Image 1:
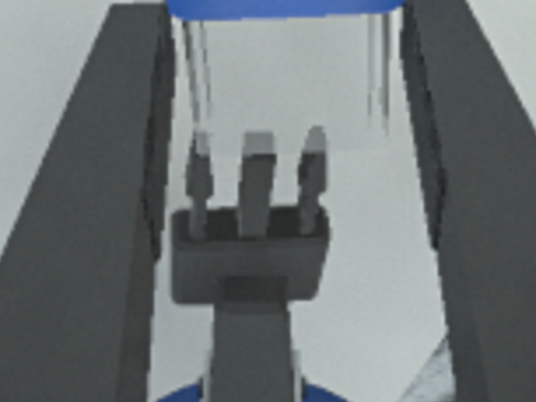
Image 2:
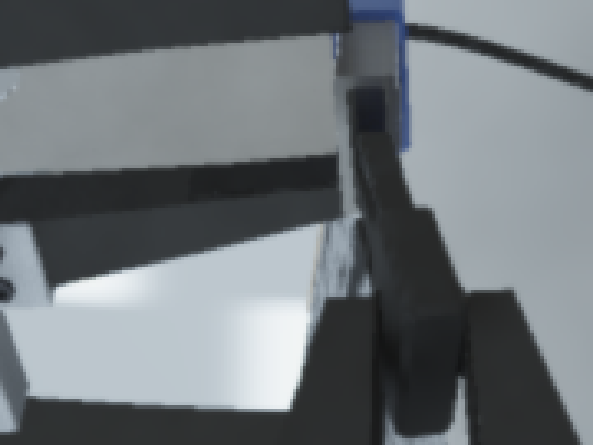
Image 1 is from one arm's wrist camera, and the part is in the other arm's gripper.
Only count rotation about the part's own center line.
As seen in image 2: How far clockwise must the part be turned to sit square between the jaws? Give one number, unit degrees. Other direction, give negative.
-6.0
